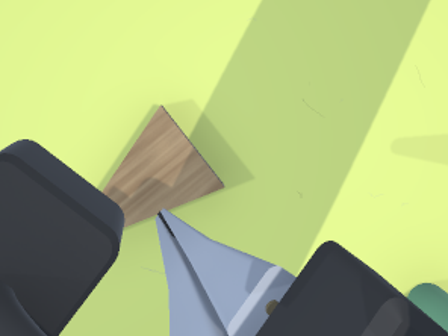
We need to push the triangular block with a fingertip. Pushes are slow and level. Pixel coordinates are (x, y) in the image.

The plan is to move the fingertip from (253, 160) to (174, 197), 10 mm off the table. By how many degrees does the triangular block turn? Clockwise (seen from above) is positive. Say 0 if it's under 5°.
22
